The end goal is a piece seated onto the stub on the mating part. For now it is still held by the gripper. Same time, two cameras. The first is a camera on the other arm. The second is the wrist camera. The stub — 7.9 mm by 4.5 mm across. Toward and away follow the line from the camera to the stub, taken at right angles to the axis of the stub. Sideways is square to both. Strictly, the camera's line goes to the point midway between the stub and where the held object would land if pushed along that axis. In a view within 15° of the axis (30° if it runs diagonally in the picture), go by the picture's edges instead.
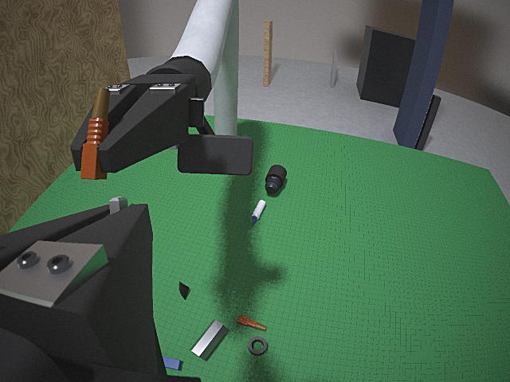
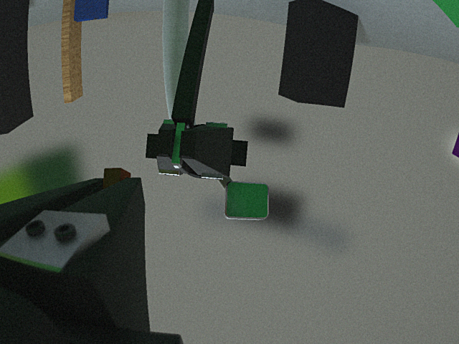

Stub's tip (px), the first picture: (118, 197)
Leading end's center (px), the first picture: (93, 179)
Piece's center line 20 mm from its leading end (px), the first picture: (97, 139)
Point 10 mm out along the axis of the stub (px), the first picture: (117, 172)
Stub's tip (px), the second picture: (176, 167)
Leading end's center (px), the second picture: (118, 170)
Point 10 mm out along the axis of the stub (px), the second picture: (174, 185)
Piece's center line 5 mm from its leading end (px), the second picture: (117, 180)
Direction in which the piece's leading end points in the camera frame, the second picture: [-0.02, -0.98, 0.21]
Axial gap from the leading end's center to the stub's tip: 8 mm
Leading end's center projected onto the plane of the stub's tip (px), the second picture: (120, 154)
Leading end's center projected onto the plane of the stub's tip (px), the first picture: (94, 195)

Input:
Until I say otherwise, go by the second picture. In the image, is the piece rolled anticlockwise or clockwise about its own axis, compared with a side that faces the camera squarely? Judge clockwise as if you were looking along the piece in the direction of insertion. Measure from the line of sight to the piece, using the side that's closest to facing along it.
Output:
Anticlockwise

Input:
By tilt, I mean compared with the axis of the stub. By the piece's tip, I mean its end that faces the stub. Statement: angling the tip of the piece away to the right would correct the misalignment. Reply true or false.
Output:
true

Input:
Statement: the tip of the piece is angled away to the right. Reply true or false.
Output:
false

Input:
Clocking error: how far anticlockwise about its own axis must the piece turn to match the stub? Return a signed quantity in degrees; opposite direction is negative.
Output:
-1

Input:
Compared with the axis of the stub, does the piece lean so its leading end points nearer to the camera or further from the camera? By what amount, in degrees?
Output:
3 deg further

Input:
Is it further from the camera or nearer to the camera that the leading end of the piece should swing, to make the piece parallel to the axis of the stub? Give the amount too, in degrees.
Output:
3 deg nearer

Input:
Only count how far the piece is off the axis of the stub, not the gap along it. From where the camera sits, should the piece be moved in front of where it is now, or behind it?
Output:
behind

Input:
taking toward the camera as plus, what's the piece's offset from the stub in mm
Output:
+11 mm
